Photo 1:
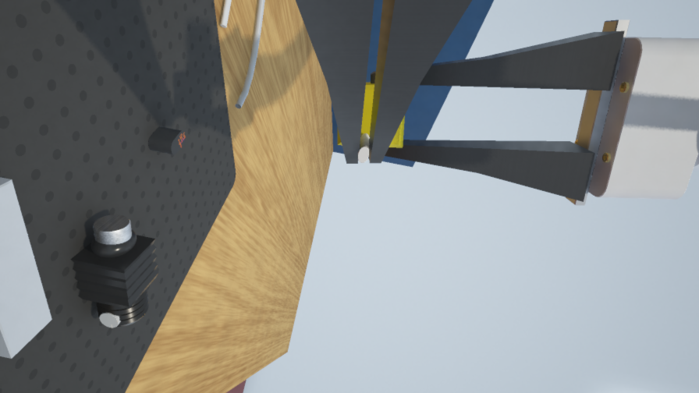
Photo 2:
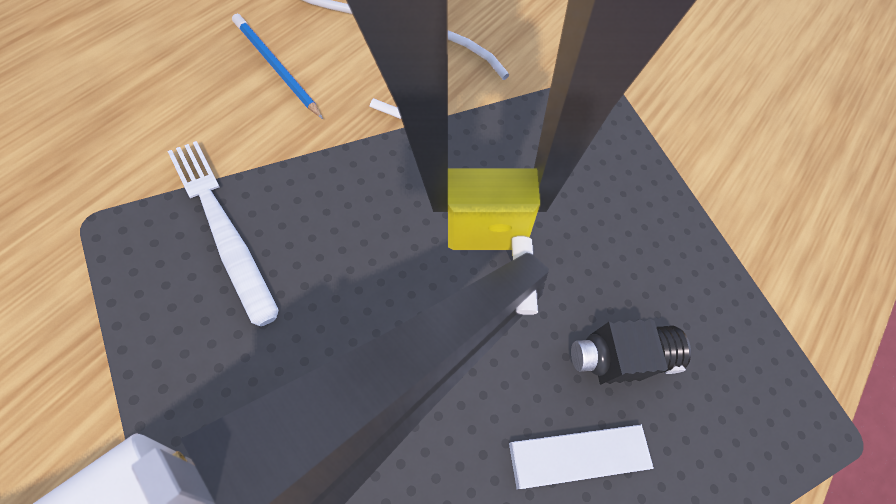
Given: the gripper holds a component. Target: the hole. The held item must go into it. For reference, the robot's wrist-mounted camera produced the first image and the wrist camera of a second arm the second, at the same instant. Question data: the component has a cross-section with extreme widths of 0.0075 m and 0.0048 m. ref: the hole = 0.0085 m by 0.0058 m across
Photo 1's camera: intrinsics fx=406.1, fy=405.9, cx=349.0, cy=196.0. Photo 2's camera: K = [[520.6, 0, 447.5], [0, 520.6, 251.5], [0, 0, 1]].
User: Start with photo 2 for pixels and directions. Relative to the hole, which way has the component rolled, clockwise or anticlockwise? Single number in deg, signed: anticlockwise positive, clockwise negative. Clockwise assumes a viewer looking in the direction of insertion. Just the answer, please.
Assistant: -12

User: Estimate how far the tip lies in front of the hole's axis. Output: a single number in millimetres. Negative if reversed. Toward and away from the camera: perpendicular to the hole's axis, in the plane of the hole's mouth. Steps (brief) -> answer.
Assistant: Tip at (521, 239), hole at (500, 228)
Gap along the axis ≈ 1.5 mm
Pushed straight in, it lands at (521, 235)
Its miss has a component of 8.9 px away from the viewer
Scale that way ≈ 1.27 px/mm
Offset = 8.9 / 1.27 = 7.0 mm
Answer: -7.0

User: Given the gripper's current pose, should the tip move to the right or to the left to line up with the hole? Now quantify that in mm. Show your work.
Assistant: Tip at (521, 239), hole at (500, 228)
Gap along the axis ≈ 1.5 mm
Pushed straight in, it lands at (521, 235)
Its miss has a component of 21.0 px to the right
Scale that way ≈ 2.82 px/mm
Offset = 21.0 / 2.82 = 7.4 mm
Answer: 7.4 mm left

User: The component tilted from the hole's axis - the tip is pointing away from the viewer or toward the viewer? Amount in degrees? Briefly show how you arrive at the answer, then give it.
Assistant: Tip at (521, 239)
20 mm back along its center line: (525, 290)
If it were straight, that would be at (525, 291)
The difference has a component of 1.0 px toward the viewer
At about 1.02 px/mm, that's 1.0 / 1.02 = 1.0 mm
Its back end leans asin(1.0 / 20) = 3° that way, so its tip points away from the viewer
Answer: 3 degrees away

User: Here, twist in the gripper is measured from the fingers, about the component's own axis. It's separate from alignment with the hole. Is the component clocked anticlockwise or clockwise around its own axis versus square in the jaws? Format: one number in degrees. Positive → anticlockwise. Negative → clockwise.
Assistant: -14

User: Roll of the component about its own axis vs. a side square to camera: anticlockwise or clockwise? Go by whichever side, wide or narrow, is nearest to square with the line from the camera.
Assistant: clockwise
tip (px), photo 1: (364, 140)
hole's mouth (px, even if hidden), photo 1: (377, 123)
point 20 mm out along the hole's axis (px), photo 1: (375, 132)
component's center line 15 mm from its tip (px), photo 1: (363, 147)
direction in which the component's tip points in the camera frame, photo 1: [0.05, -0.35, 0.93]
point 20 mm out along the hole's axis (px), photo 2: (502, 281)
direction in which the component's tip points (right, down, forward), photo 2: [0.00, -0.89, 0.47]
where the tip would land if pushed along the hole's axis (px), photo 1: (364, 139)

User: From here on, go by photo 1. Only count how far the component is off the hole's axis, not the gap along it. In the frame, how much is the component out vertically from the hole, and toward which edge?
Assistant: 8.2 mm, toward the bottom edge
